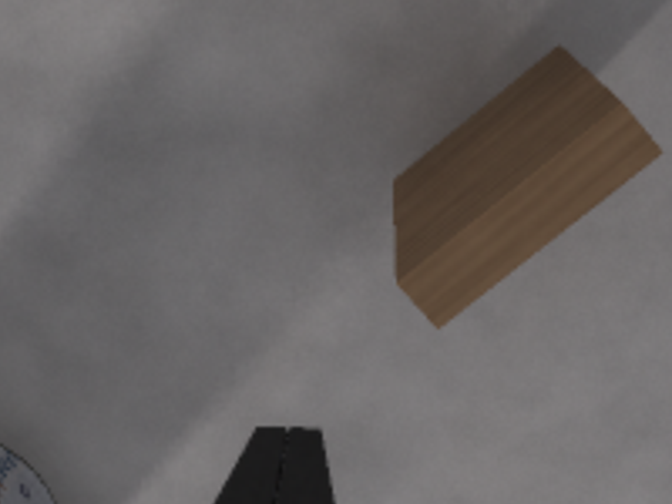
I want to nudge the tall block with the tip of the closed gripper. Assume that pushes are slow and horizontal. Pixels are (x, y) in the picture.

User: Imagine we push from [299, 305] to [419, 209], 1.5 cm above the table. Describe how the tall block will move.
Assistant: It slides along with almost no turn.
